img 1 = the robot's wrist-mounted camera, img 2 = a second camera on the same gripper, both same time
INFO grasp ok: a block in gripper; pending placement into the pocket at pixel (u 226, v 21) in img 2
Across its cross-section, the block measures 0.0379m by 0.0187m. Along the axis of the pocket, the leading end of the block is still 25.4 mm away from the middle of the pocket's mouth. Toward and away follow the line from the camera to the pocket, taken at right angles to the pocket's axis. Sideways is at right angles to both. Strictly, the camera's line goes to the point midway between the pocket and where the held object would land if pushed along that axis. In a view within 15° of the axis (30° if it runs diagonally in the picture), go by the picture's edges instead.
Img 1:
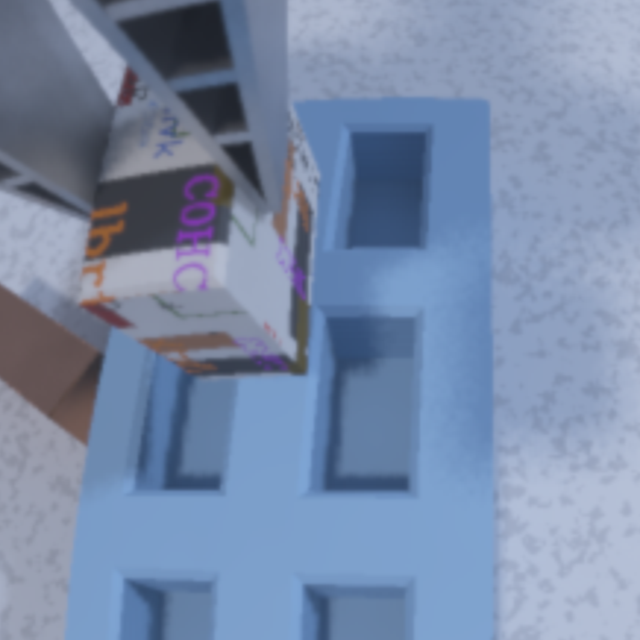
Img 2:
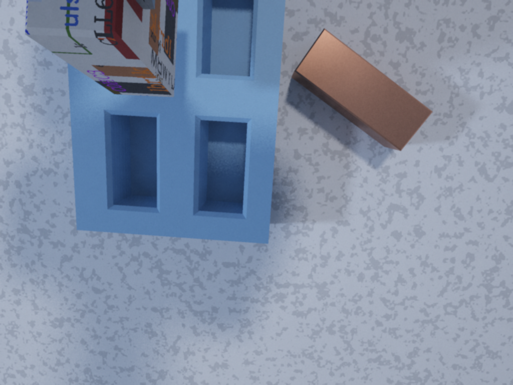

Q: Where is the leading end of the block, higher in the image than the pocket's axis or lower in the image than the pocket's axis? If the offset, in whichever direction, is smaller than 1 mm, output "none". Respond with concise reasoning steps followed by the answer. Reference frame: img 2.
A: Lower end at x=148, y=36, pocket at x=226, y=21
Gap along the axis ≈ 25.4 mm
Pushed straight in, it lands at x=171, y=52
Its miss has a component of 30.1 px toward the bottom of the picture
Scale that way ≈ 2.79 px/mm
Offset = 30.1 / 2.79 = 10.8 mm
Final answer: Lower

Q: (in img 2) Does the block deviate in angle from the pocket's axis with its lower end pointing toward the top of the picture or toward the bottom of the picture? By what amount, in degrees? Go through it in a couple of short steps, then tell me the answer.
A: Lower end at x=148, y=36
10 mm back along its center line: x=136, y=20
If it were straight, that would be at x=135, y=28
The difference has a component of 7.8 px toward the top of the picture
At about 3.77 px/mm, that's 7.8 / 3.77 = 2.1 mm
Its tail end leans asin(2.1 / 10) = 12° that way, so its lower end points toward the bottom of the picture
Final answer: 12° down

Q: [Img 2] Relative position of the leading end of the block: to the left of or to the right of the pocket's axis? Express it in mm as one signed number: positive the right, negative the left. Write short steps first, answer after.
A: Lower end at x=148, y=36, pocket at x=226, y=21
Gap along the axis ≈ 25.4 mm
Pushed straight in, it lands at x=171, y=52
Its miss has a component of 56.5 px to the left
Scale that way ≈ 2.58 px/mm
Offset = 56.5 / 2.58 = 21.9 mm
Final answer: -21.9

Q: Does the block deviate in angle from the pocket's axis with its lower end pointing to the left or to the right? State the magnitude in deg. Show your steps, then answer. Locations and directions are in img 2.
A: Lower end at x=148, y=36
10 mm back along its center line: x=136, y=20
If it were straight, that would be at x=135, y=28
The difference has a component of 1.5 px to the right
At about 3.43 px/mm, that's 1.5 / 3.43 = 0.4 mm
Its tail end leans asin(0.4 / 10) = 2° that way, so its lower end points to the left
Final answer: 2° left

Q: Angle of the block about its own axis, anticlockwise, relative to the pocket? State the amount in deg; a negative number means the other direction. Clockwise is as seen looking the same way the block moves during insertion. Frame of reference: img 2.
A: 1
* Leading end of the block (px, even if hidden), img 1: x=261, y=274
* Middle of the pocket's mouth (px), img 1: x=185, y=397
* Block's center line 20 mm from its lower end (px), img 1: x=224, y=225
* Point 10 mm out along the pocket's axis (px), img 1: x=168, y=377
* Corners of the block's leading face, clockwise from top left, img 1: x=227, y=190, x=315, y=182, x=303, y=371, x=209, y=375
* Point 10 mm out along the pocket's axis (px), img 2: x=223, y=13
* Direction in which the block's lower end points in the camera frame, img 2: [0.00, 0.00, 1.00]
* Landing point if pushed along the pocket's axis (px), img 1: x=289, y=342

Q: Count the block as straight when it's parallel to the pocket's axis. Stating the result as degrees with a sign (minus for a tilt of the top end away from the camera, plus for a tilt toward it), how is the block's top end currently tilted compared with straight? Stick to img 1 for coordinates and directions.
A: +9°

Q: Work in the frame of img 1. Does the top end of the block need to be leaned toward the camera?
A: No

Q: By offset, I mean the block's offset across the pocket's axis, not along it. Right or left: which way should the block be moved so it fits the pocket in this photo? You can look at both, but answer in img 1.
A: left

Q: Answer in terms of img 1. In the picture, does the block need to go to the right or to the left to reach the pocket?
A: It needs to go to the left.
